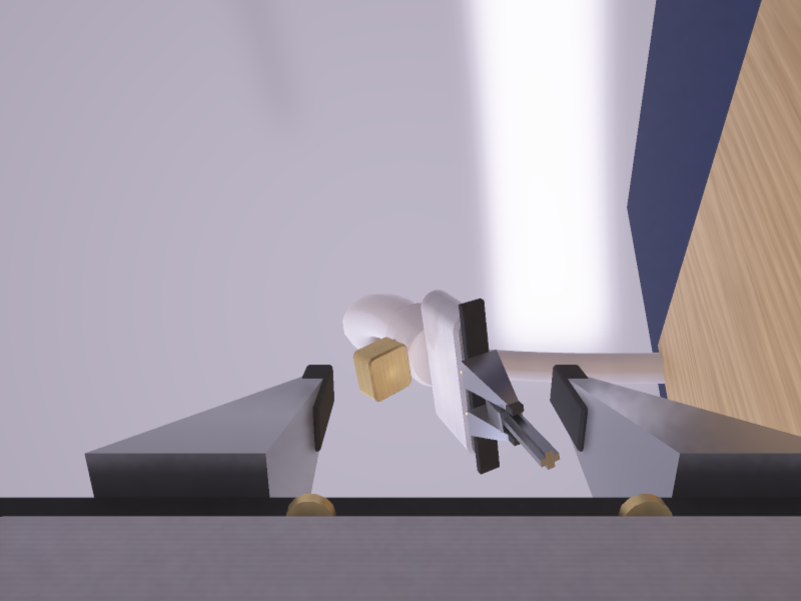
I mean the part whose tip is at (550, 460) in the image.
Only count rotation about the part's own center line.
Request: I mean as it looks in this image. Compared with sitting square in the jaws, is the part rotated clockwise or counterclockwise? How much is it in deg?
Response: Counterclockwise, 5.5 degrees
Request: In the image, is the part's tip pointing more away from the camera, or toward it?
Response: Toward
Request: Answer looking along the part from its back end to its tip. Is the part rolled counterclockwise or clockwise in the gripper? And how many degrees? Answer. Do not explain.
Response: Clockwise, 5.5 degrees
